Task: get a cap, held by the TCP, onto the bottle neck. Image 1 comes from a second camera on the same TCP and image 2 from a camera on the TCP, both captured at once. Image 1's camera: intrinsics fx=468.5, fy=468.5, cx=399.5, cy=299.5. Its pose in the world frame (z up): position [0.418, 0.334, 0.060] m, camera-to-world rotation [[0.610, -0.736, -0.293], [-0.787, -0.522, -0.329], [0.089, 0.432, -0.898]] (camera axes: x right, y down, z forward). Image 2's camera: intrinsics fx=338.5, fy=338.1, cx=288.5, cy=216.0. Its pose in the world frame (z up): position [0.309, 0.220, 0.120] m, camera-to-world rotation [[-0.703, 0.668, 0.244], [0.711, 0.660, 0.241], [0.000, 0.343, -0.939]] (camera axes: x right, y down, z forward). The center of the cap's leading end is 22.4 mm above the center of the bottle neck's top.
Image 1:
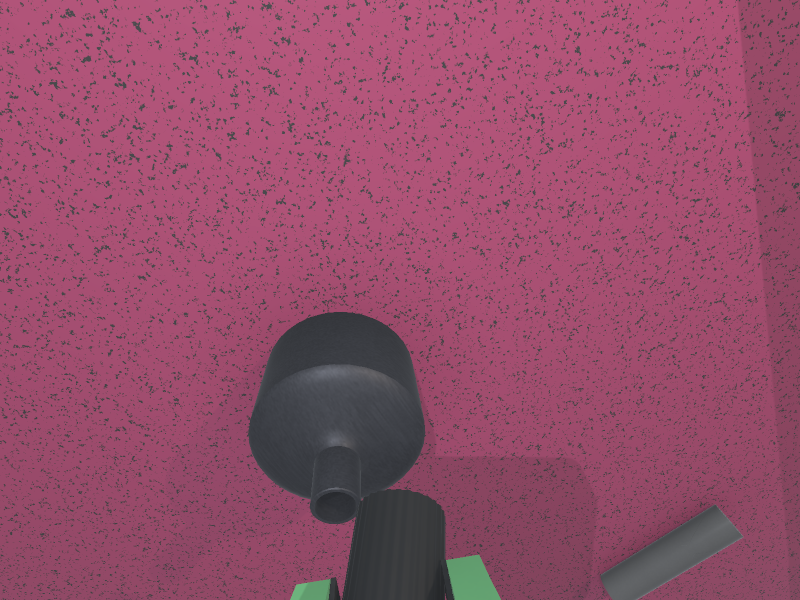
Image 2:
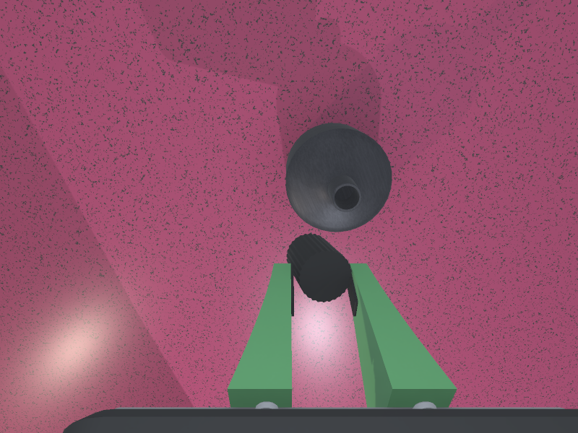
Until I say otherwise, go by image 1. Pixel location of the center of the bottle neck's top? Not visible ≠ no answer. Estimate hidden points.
(335, 507)
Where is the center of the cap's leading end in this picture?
(400, 514)
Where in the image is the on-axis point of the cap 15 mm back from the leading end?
(395, 585)
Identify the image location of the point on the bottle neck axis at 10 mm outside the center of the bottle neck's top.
(334, 537)
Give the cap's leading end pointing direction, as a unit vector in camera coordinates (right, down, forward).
[0.08, -0.58, 0.81]
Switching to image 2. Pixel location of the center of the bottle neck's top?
(346, 197)
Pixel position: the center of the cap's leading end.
(308, 255)
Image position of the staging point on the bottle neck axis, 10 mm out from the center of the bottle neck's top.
(350, 204)
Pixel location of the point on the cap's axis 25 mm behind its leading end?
(325, 275)
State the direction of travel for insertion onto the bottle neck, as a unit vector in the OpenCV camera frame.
[0.00, -0.34, 0.94]
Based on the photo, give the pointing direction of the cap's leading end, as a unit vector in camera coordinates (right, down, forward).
[-0.19, -0.19, 0.96]
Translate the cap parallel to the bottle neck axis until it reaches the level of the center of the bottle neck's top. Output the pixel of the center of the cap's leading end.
(306, 235)
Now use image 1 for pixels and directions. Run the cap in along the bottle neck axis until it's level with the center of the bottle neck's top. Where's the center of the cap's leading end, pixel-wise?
(393, 445)
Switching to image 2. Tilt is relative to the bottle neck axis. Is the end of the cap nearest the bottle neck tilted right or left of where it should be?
left
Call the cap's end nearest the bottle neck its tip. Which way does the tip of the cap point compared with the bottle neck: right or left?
Left
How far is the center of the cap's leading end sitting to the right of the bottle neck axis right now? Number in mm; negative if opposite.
-24.4
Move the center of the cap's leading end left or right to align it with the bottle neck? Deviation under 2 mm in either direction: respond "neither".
Right
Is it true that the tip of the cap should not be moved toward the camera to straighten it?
No
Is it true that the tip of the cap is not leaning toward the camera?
Yes
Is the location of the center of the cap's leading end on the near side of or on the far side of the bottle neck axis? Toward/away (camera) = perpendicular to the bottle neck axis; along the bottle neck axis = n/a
Far side
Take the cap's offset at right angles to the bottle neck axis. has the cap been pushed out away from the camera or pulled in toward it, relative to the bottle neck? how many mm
pushed out away from the camera, 13.0 mm
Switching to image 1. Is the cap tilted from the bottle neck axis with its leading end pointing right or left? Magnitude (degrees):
Right, 9.5 degrees
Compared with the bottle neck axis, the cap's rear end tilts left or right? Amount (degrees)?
Left, 9.5 degrees
